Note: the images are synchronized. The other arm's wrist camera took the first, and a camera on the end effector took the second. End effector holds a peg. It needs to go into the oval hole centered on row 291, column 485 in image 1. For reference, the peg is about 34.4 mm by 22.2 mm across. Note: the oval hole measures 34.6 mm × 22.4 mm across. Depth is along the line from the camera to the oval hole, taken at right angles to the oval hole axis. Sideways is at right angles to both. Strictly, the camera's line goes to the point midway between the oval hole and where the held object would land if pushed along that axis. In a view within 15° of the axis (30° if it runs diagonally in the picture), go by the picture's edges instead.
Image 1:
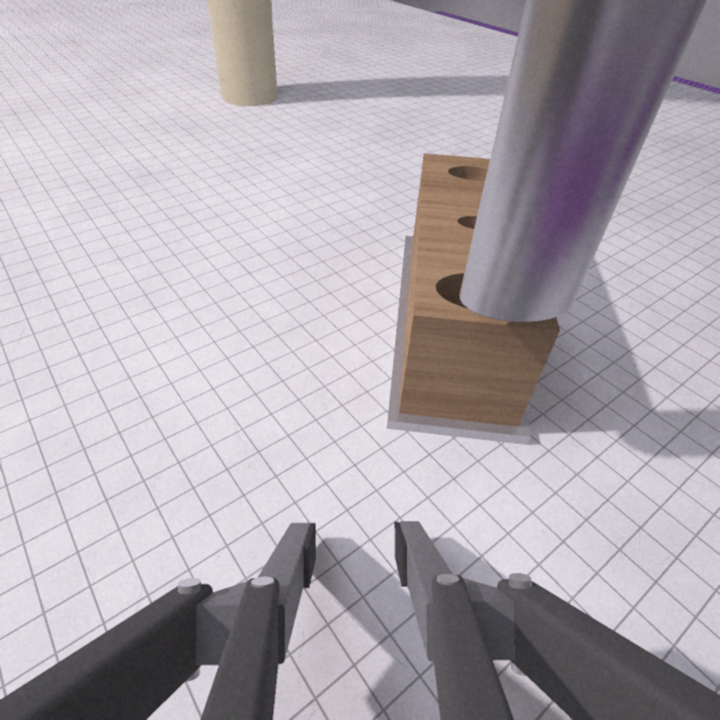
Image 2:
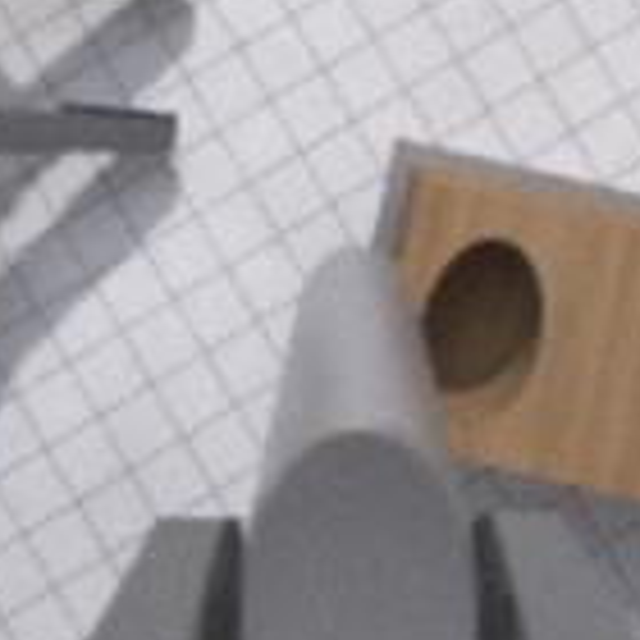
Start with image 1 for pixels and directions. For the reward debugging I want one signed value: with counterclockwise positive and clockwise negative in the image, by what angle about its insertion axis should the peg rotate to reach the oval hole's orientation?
-14°

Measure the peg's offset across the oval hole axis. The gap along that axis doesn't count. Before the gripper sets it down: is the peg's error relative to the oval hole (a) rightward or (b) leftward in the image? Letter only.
a

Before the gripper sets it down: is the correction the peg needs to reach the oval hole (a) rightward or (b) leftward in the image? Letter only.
b

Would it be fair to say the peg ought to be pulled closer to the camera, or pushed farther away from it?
pushed
